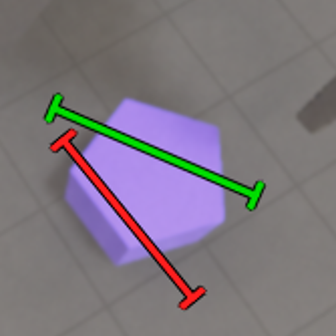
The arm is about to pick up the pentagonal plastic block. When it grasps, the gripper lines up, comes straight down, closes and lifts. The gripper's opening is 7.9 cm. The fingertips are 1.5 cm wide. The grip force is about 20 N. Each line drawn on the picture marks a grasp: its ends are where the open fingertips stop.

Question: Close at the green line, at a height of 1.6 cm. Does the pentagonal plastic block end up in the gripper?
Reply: Yes
